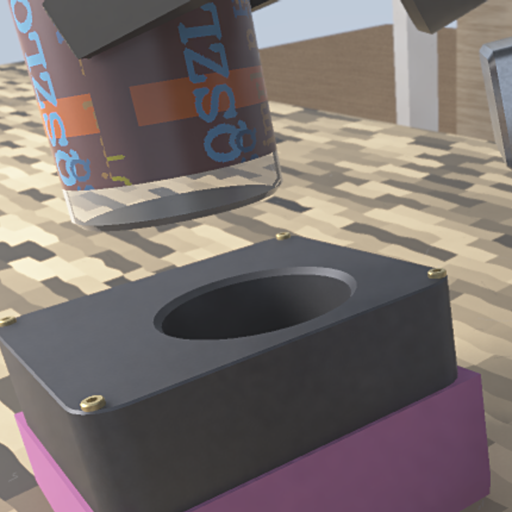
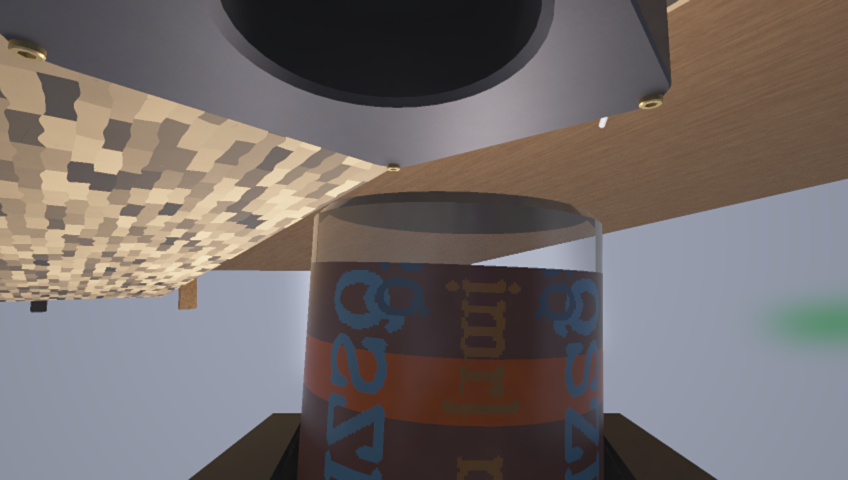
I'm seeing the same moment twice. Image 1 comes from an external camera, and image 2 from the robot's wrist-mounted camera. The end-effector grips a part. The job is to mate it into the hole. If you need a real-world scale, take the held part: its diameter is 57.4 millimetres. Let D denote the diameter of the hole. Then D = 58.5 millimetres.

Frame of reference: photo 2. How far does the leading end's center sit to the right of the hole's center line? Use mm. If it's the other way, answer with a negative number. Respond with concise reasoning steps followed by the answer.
Leading end at (454, 219), hole at (384, 36)
Gap along the axis ≈ 33.8 mm
Pushed straight in, it lands at (454, 68)
Its miss has a component of 69.4 px to the right
Scale that way ≈ 4.83 px/mm
Offset = 69.4 / 4.83 = 14.4 mm
=> +14.4
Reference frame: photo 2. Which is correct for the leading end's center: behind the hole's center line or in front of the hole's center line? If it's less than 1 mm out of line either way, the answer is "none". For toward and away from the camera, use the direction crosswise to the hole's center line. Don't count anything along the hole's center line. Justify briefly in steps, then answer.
Photo 2: leading end at (454, 219), hole at (384, 36)
Photo 1: leading end at (181, 206), hole at (255, 299)
Let g be the gap along the axis, d the offset away from photo 2's camera, and s the offset to the right in photo 2
s ≈ 14.4 mm
In photo 2 it looks 33.5 mm out along the axis: 0.84 g + 0.54 d - 0.05 s = 33.5
In photo 1 it looks -14.6 mm across the axis (right is positive): -0.96 d - 0.28 s = -14.6
Solving: g = 33.7 mm, d = 11.0 mm
=> behind
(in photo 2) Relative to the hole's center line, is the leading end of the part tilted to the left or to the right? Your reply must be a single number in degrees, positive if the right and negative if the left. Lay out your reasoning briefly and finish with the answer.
Leading end at (454, 219)
50 mm back along its center line: (446, 466)
If it were straight, that would be at (454, 467)
The difference has a component of 7.8 px to the left
At about 5.0 px/mm, that's 7.8 / 5.0 = 1.6 mm
Its back end leans asin(1.6 / 50) = 2° that way, so its leading end points to the right
=> +2
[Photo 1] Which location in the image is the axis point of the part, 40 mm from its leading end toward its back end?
(144, 50)
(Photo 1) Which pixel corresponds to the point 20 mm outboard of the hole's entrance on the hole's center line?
(242, 236)
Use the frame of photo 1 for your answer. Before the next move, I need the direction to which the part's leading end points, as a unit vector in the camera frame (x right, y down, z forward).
[0.15, 0.92, 0.36]
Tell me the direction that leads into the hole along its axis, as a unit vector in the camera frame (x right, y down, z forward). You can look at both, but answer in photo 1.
[0.15, 0.91, 0.39]
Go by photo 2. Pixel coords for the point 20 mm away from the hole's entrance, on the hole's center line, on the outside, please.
(383, 137)
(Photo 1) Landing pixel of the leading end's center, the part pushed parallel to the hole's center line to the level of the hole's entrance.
(208, 320)
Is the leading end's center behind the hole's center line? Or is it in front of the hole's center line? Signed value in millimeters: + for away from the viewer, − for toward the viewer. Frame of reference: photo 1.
-10.2
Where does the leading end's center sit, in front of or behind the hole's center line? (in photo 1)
in front
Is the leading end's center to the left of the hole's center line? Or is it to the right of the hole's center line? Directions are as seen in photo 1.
left
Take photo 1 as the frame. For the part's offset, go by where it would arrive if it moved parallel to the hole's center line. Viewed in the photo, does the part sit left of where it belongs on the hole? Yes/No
Yes
